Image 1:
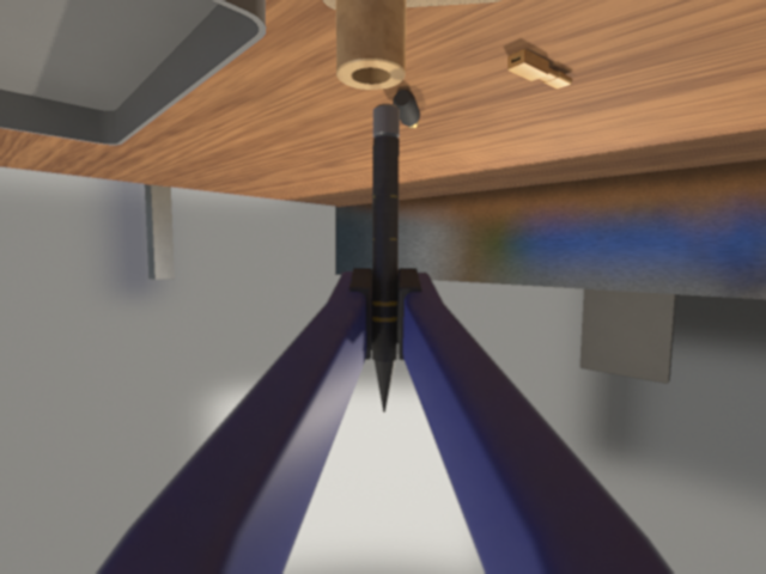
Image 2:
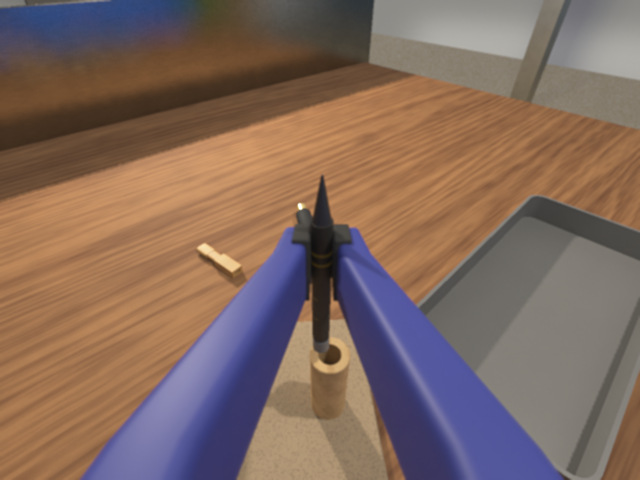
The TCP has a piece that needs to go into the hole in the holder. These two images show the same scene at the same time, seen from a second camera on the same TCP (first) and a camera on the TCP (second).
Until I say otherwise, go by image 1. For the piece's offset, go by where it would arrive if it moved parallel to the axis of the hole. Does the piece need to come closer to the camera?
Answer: No.
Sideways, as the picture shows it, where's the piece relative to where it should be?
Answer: Too far right
